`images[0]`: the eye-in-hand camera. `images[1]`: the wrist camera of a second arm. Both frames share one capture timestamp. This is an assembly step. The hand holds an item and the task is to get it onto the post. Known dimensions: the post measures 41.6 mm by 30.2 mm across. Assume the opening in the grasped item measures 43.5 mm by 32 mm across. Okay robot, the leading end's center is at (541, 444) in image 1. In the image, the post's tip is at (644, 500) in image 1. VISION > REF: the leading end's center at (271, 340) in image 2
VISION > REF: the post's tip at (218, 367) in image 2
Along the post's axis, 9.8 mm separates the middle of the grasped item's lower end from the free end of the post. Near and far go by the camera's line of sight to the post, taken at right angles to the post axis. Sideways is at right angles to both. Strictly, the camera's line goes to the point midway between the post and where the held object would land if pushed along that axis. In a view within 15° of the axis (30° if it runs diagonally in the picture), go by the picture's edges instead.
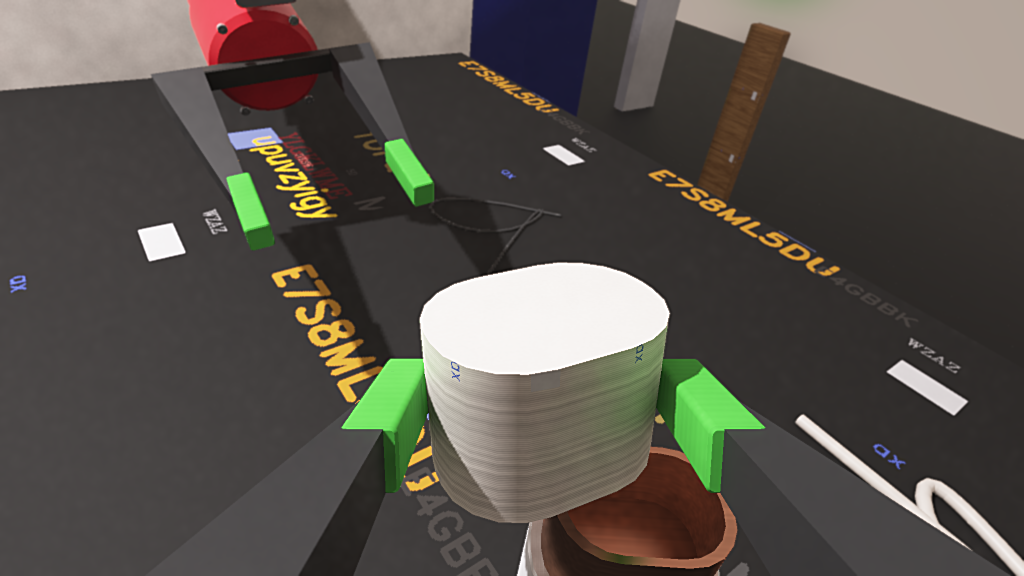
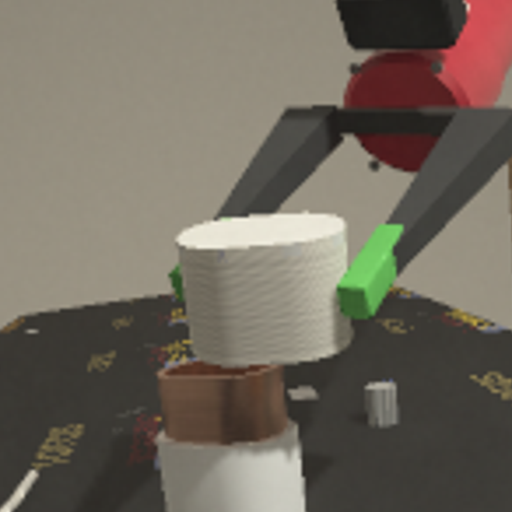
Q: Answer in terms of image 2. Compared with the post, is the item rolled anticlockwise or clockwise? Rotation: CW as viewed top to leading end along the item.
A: anticlockwise
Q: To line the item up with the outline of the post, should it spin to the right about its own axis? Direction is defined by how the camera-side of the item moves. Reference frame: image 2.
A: no
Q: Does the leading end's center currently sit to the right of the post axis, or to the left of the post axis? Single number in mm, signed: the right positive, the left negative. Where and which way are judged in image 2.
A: 18
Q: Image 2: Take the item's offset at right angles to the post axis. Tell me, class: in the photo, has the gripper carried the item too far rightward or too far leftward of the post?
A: It has carried it too far rightward.
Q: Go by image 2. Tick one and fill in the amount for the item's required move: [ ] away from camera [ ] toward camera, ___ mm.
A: Away from camera, 18 mm
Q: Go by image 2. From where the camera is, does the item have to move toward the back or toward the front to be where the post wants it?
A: back
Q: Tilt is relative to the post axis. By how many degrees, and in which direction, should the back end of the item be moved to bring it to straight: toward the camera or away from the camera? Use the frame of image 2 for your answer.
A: 12°, away from the camera
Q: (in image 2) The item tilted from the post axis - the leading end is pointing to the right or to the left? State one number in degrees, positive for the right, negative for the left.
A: 0
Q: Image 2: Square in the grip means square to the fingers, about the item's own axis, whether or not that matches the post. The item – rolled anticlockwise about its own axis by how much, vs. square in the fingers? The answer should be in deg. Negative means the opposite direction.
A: 25
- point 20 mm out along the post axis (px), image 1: (667, 445)
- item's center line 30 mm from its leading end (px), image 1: (545, 330)
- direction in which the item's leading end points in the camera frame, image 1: [0.00, 0.89, 0.45]
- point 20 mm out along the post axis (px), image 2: (211, 307)
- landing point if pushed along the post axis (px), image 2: (275, 372)
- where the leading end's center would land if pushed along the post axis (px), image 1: (536, 471)
